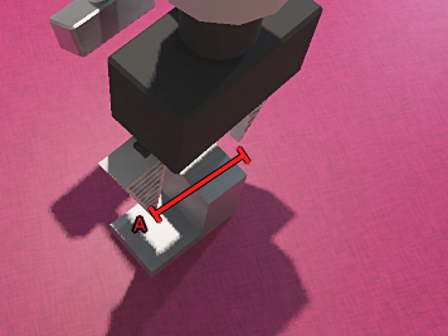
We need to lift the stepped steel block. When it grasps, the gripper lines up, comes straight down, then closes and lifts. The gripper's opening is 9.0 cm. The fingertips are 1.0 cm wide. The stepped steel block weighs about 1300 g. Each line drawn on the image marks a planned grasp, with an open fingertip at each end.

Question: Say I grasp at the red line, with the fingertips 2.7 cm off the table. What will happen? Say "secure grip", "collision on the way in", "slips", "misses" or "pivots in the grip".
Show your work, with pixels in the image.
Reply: Open fingertips: (154, 214) and (243, 155)
Way in: clear.
The fingers overlap it by 4.2 cm from their tips.
Width at the pads: 3.7 cm
Once gripped, the pads press on it head-on.
Weight: about 1300 g
Center of mass: (190, 195), 1.0 cm horizontally from the middle of where it's gripped
The pads can hold that.
Answer: secure grip
